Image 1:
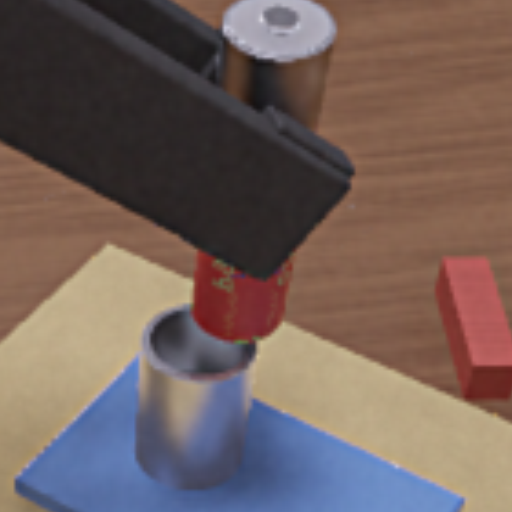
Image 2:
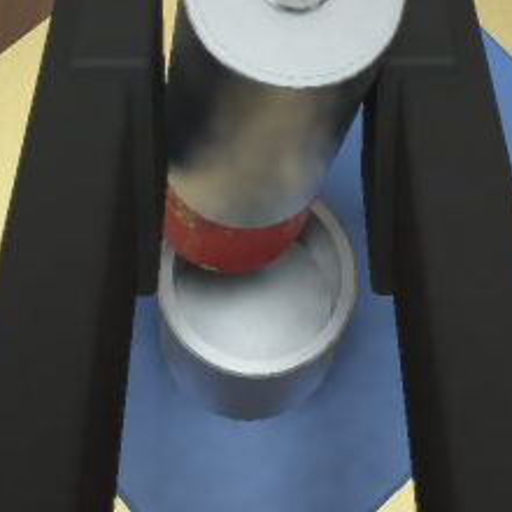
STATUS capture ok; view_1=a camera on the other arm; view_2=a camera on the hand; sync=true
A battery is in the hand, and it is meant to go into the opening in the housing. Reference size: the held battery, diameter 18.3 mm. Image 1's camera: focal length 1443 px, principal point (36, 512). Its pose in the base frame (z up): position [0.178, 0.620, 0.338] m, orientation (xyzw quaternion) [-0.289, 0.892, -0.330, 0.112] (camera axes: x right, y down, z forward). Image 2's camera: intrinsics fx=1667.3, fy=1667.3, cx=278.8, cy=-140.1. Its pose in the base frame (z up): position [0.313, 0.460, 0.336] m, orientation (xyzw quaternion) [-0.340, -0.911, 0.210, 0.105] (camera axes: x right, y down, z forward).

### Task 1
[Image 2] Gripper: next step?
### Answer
Swing the battery's back end 3° to the left, pivoting on its bottom. Move the battery 3 mm to the right and 8 mm toward the bottom of the picture. Then guide it straight in.
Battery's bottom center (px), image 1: (236, 311)
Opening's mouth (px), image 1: (199, 341)
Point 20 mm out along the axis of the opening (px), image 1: (207, 261)
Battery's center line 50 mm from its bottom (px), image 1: (267, 100)
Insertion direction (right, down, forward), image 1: [0.01, 0.65, 0.76]
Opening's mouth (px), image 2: (257, 273)
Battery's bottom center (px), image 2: (229, 193)
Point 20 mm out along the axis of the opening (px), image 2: (264, 229)
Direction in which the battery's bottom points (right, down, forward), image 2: [-0.11, 0.44, 0.89]
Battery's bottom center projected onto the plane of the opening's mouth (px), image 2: (229, 201)
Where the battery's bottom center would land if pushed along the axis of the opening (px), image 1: (235, 323)
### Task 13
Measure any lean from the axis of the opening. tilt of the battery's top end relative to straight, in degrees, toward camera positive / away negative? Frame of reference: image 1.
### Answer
+3°
